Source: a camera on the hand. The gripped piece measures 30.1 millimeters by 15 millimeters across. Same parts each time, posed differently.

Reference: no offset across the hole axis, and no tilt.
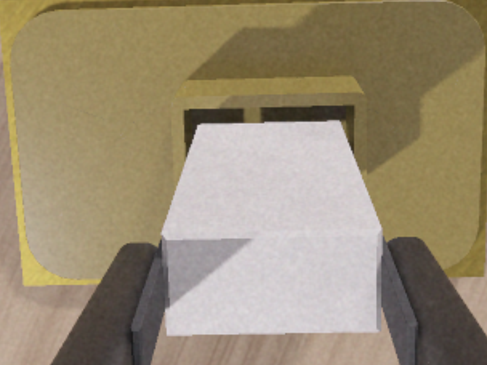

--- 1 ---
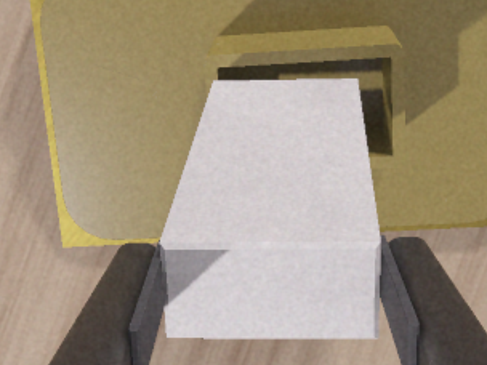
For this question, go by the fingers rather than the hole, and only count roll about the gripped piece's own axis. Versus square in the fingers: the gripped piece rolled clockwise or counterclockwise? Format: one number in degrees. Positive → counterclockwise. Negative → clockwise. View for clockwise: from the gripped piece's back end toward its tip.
0

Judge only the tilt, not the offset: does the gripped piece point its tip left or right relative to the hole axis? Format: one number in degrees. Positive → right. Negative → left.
1

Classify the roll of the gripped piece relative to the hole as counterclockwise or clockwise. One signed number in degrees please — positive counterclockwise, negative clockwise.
-2

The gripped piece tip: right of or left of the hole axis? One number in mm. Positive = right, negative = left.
-4.3

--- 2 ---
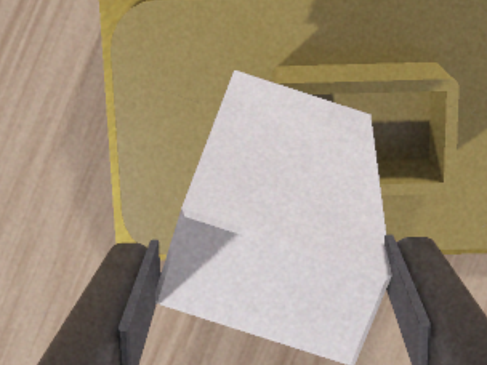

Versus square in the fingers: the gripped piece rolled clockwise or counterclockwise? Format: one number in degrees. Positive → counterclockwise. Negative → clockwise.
-19

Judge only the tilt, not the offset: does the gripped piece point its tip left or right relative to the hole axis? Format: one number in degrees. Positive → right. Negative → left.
3

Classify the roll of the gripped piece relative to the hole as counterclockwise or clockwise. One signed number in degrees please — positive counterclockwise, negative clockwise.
-19

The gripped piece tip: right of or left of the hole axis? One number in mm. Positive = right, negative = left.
-17.3

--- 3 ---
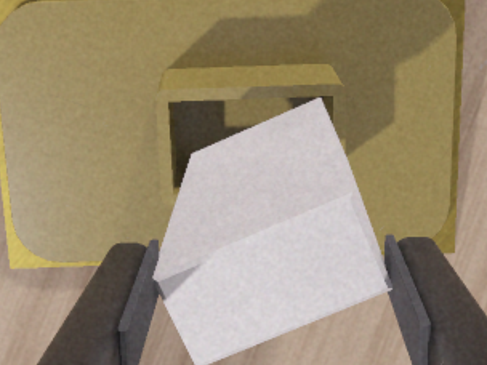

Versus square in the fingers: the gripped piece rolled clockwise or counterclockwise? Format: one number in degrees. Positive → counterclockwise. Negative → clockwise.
23

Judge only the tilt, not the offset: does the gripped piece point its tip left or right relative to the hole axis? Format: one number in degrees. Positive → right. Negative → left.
3

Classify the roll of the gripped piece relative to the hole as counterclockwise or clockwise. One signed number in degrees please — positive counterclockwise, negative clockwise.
23

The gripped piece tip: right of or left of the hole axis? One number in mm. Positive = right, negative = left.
3.5

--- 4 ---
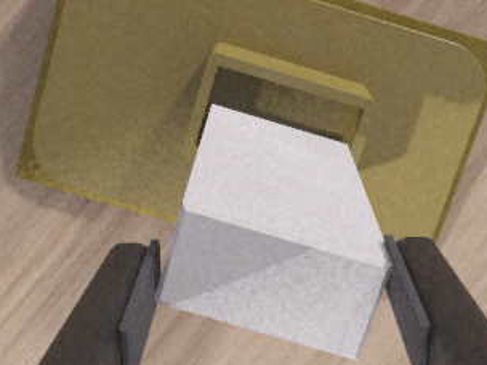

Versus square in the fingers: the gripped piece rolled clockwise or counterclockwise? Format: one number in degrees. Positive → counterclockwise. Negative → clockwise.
-18

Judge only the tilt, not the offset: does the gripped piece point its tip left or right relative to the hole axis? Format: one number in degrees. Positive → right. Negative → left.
0

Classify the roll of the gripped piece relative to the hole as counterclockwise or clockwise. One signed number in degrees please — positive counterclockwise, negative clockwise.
0

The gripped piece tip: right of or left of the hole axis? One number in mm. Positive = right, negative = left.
-2.2

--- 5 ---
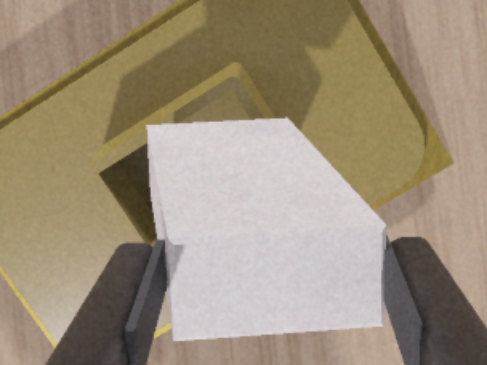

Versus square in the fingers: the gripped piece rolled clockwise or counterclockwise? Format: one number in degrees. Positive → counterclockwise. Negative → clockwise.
0

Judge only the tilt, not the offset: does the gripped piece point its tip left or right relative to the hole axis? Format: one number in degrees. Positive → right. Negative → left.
-8

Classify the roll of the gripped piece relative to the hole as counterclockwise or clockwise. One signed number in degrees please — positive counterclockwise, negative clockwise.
-30

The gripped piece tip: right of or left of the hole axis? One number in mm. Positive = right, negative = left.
7.2

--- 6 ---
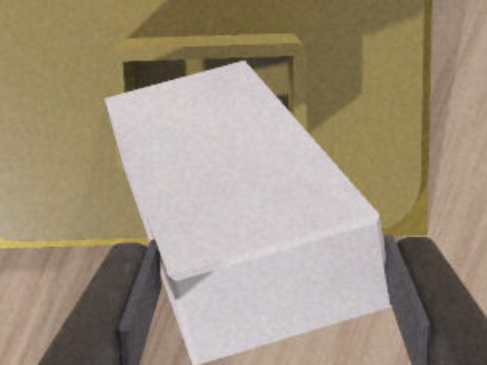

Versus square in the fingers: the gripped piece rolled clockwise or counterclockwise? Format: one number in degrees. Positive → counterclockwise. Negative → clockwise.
10

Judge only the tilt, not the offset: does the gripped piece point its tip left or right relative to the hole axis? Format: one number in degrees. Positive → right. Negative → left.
-12

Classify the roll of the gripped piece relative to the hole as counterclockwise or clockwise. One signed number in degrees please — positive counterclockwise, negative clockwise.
11

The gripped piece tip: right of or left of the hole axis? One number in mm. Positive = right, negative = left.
-5.6

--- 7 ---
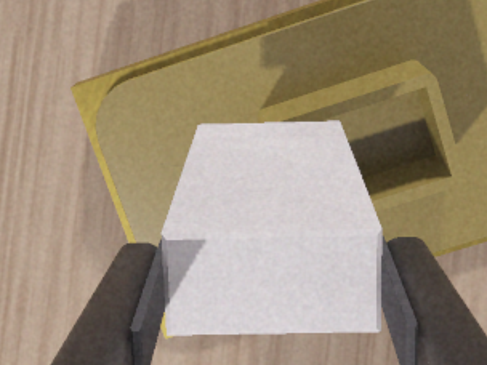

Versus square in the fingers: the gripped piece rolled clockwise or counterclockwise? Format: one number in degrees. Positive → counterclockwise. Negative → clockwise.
0

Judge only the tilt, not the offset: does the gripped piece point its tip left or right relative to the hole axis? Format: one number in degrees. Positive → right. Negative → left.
0

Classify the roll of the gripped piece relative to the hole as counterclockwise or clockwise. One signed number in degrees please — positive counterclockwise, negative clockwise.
-17

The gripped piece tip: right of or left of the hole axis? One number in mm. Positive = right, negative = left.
-20.7
